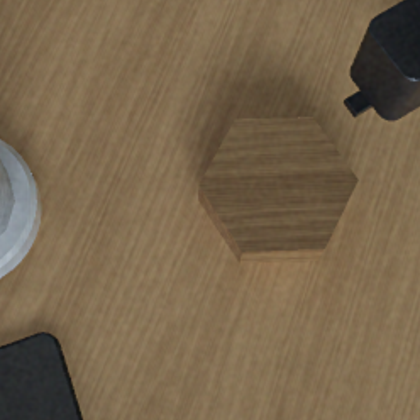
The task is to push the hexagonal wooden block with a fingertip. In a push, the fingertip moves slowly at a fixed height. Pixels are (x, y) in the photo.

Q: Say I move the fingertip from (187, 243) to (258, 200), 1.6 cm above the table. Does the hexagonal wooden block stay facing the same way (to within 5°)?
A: Yes.

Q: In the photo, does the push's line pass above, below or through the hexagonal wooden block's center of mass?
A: Through it

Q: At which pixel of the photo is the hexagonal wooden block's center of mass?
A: (276, 190)
